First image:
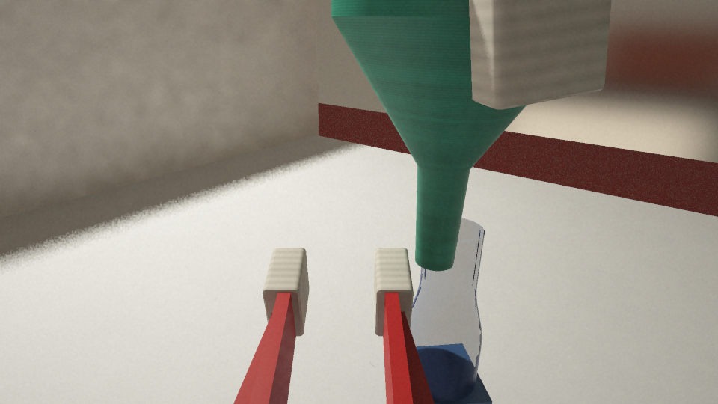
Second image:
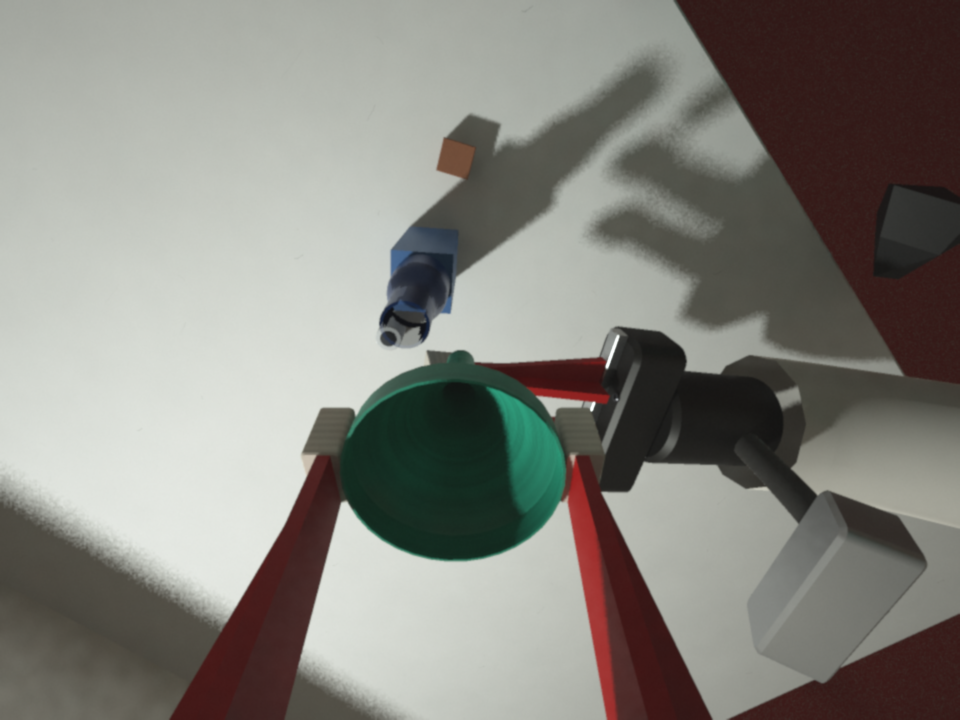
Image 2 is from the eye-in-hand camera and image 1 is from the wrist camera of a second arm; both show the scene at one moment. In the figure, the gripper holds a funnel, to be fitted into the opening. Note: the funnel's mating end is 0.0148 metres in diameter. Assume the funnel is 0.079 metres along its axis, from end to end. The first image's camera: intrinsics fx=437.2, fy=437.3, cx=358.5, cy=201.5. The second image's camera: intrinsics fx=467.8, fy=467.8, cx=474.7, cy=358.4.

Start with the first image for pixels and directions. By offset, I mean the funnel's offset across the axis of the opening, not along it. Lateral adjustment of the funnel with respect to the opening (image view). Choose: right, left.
Right

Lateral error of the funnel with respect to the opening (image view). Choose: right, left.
Left

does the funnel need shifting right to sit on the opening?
yes

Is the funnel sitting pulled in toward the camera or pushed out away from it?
Pulled in toward the camera, 28 mm.
